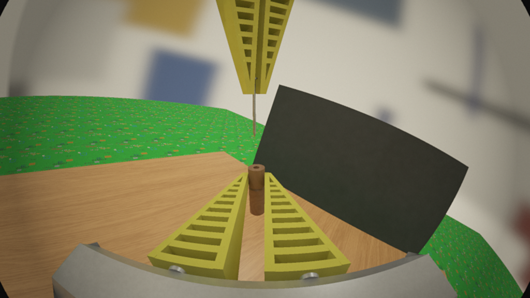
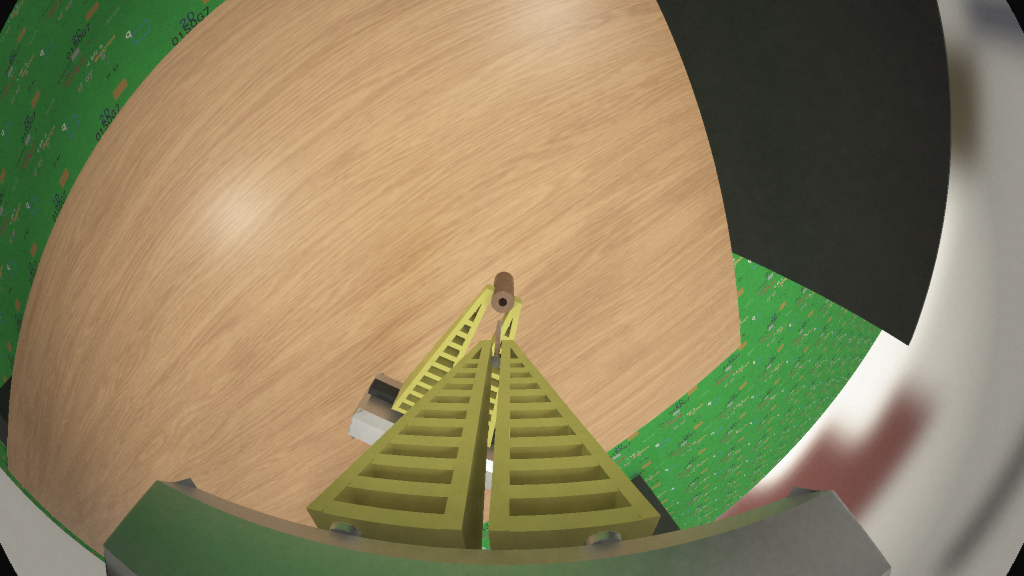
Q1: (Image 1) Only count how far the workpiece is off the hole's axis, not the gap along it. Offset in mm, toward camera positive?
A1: 0.8 mm
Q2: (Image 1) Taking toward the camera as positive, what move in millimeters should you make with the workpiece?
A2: -0.8 mm
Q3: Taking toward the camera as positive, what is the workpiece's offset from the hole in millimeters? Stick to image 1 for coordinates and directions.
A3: 0.8 mm
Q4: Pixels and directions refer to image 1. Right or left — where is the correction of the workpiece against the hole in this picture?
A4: Right
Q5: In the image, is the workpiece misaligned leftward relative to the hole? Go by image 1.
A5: Yes
